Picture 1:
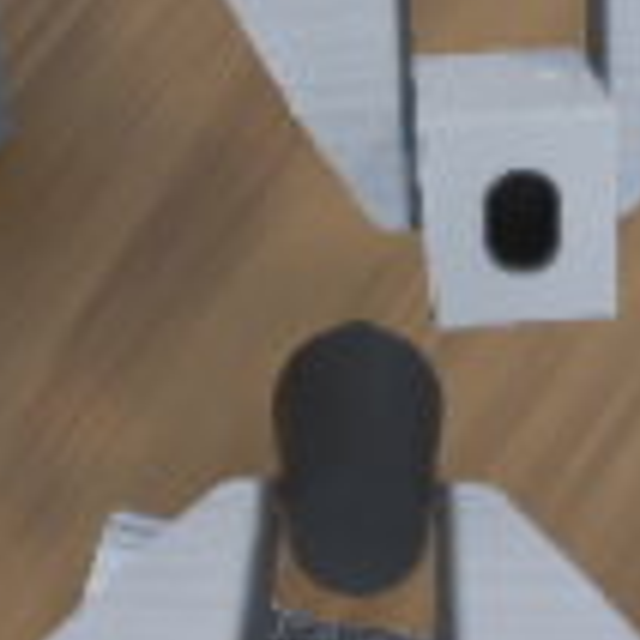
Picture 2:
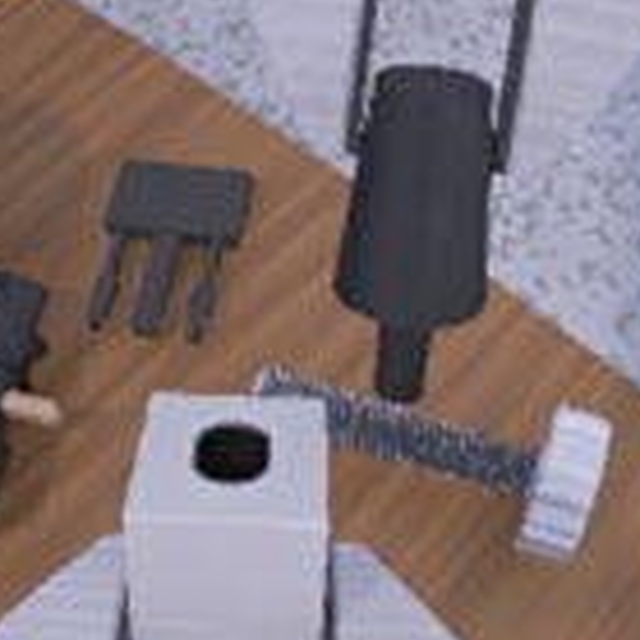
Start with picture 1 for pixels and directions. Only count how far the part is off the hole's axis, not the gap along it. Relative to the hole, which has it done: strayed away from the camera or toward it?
away
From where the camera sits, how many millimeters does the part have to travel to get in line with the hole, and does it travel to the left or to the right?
17.4 mm, to the right
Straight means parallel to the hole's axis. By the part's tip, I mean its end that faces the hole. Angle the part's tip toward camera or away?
toward
